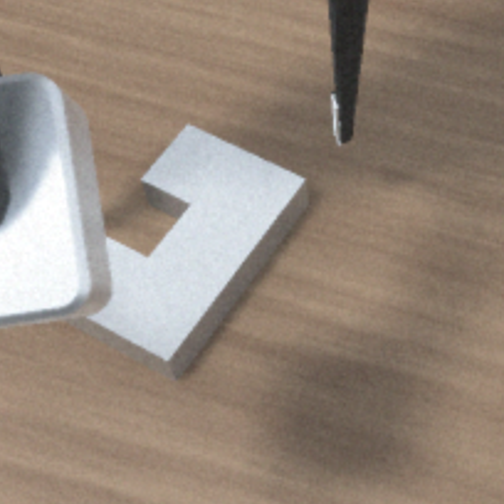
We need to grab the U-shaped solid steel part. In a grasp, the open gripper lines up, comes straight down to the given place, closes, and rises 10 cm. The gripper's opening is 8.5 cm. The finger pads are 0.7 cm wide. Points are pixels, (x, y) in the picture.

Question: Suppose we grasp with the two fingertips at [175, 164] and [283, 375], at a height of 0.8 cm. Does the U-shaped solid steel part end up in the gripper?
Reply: No
